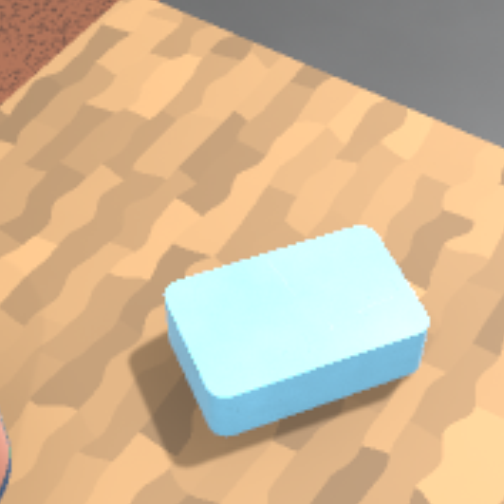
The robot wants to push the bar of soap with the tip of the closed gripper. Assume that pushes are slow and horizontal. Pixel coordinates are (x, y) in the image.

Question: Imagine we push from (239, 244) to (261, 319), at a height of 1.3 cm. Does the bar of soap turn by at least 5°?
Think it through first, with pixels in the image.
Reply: In the image, it goes mostly down.
The center of mass is at (294, 328).
The push's line passes left of the center of mass.
Pushing down, left of the center of mass, turns it counterclockwise.
Answer: Yes.
